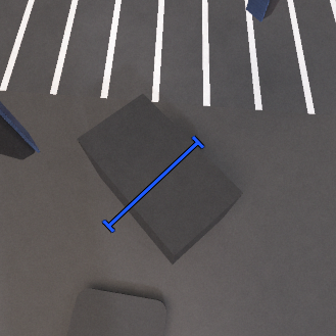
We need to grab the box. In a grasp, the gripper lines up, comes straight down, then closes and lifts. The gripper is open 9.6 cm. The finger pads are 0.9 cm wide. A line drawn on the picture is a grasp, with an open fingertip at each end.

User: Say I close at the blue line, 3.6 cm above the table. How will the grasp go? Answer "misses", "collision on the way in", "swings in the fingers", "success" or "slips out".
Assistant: success
